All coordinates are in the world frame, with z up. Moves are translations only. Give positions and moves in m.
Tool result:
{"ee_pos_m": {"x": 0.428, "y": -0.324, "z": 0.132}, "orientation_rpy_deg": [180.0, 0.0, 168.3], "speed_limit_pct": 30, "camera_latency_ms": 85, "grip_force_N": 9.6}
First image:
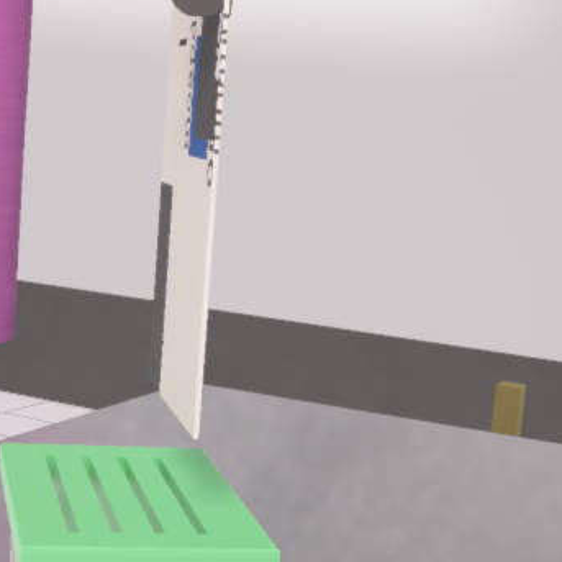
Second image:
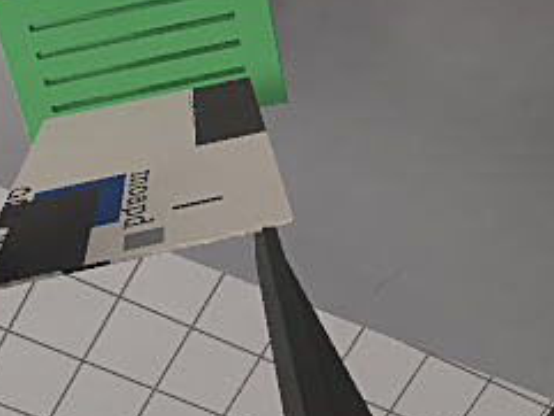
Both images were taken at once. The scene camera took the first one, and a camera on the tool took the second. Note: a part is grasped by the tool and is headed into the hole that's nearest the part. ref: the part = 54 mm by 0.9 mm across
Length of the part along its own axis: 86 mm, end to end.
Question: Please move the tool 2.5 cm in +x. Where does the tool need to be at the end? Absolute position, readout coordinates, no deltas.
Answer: {"x": 0.453, "y": -0.324, "z": 0.132}
